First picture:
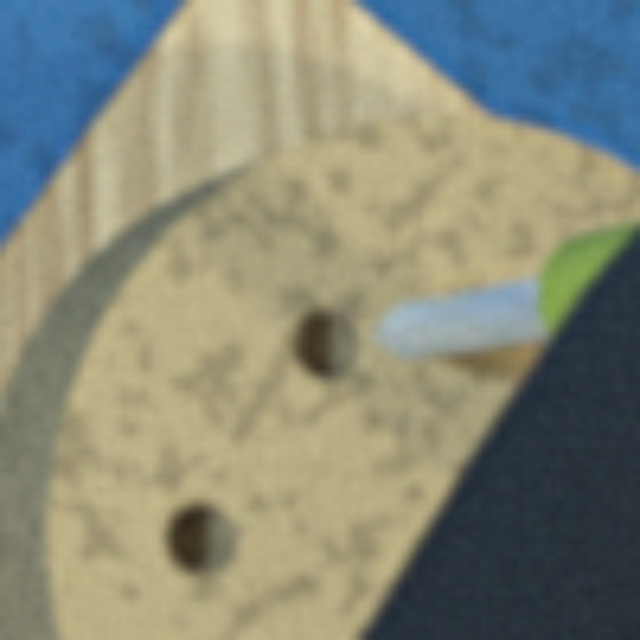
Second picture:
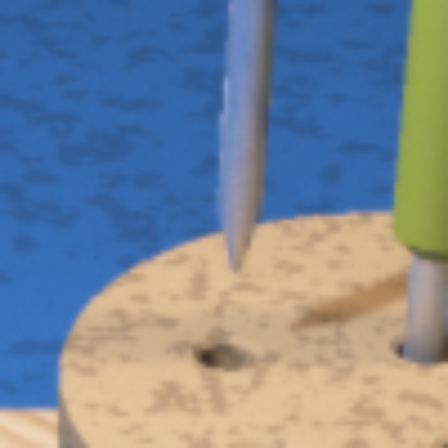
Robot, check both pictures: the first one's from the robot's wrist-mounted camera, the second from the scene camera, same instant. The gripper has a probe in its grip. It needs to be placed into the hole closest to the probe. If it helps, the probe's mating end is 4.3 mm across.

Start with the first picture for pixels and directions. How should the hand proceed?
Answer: It's lined up and straight, so slide it straight in.
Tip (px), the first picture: (376, 336)
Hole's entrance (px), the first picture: (331, 344)
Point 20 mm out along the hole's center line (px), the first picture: (425, 327)
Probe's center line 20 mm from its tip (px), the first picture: (481, 319)
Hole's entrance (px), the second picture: (228, 353)
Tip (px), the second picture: (235, 271)
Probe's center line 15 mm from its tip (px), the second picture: (245, 129)
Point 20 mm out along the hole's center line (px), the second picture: (238, 168)
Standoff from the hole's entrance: 9 mm
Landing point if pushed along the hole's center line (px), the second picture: (231, 351)
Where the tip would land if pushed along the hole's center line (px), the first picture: (336, 343)
